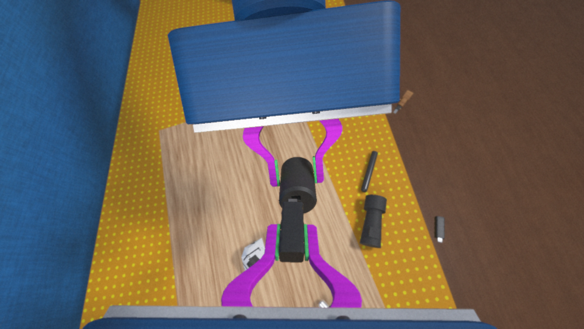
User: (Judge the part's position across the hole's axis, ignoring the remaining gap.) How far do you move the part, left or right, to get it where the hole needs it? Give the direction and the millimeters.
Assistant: 2.0 mm right
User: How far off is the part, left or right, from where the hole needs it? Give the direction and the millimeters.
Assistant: 2.0 mm left
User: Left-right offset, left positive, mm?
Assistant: 2.0 mm
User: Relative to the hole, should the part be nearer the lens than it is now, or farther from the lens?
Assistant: Farther
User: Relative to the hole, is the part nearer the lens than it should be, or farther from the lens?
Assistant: Nearer
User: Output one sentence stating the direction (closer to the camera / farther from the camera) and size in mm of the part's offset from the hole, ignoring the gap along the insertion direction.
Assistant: The part is 7.3 mm closer to the camera.
